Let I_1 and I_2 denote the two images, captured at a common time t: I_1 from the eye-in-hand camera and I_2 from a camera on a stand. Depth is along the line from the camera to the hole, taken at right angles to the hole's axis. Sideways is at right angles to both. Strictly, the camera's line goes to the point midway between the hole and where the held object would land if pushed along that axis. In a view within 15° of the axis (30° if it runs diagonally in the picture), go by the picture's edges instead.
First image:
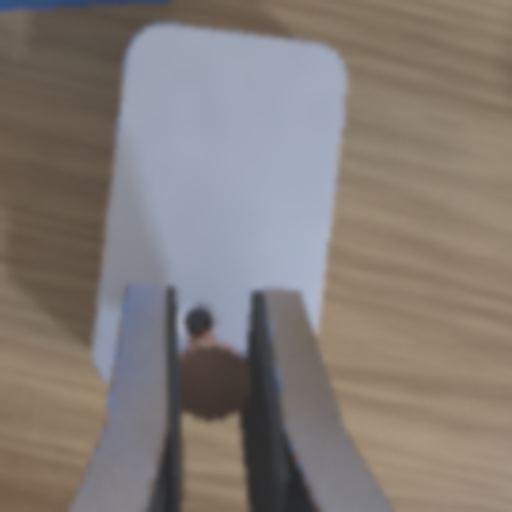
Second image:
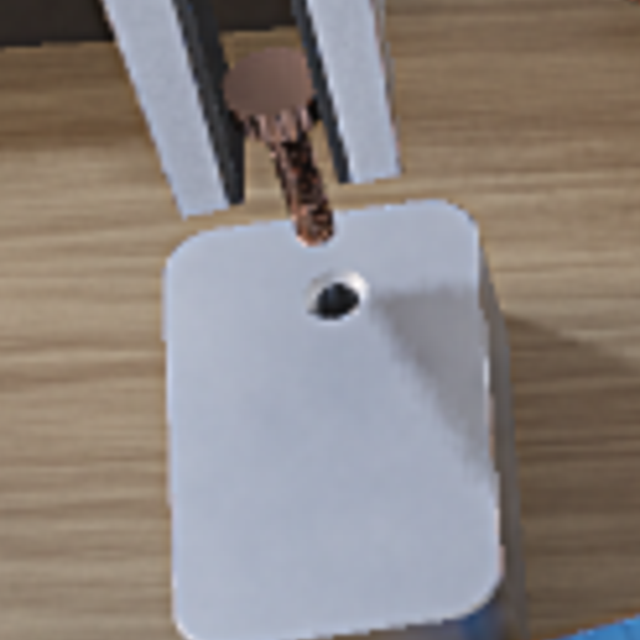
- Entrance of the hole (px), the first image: (198, 323)
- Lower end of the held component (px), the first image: (202, 343)
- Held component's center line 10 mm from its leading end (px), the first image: (206, 362)
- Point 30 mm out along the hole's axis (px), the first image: (215, 361)
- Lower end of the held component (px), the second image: (316, 232)
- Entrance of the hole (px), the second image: (335, 294)
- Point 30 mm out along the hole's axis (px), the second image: (267, 87)
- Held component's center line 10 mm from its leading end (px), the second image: (293, 157)
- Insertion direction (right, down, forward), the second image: [0.03, 0.53, 0.85]
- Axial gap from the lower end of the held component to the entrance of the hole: 7.4 mm
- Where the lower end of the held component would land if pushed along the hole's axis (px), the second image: (333, 282)
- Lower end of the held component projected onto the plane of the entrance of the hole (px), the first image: (198, 335)
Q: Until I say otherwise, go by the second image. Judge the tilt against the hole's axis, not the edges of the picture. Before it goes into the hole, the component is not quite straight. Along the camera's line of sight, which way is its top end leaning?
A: Away from the camera
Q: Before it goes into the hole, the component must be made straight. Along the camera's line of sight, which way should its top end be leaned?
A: Toward the camera
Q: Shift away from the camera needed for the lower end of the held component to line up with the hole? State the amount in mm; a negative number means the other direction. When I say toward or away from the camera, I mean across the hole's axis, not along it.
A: -1.6
